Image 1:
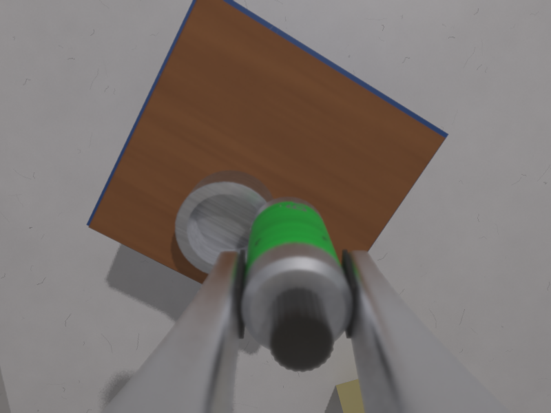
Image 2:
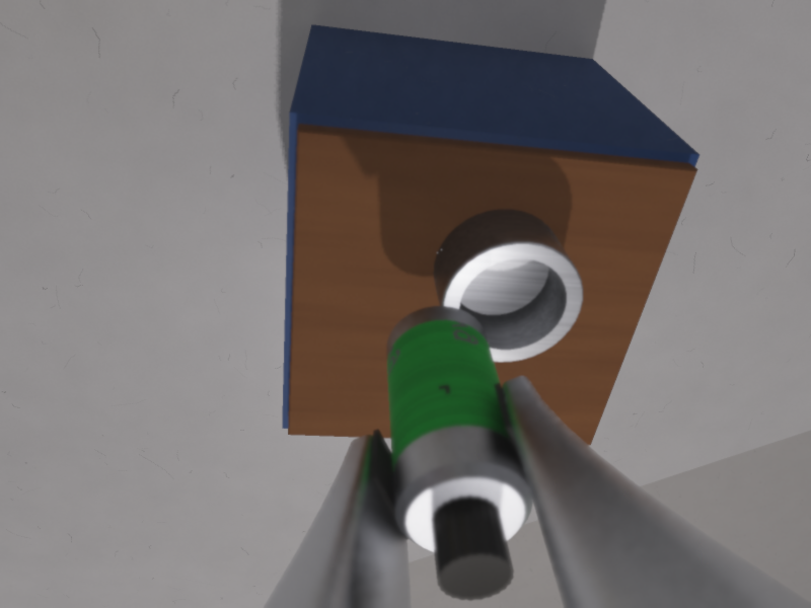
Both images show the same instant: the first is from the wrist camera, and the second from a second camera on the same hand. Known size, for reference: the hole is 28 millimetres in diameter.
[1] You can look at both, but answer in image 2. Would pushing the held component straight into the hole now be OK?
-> No. Move the held component 21.7 mm right and 3.4 mm closer to the camera. Then push it straight in.
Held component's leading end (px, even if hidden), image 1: (287, 230)
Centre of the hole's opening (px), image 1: (225, 231)
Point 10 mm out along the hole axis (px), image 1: (222, 242)
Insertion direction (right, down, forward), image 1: [-0.01, -0.28, 0.96]
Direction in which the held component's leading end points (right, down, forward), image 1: [-0.02, -0.28, 0.96]
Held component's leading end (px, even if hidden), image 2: (436, 343)
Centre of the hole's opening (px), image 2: (513, 306)
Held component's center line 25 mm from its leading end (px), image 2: (447, 409)
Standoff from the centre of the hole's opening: 1.6 mm
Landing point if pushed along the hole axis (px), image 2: (435, 339)
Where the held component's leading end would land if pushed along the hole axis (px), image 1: (287, 228)
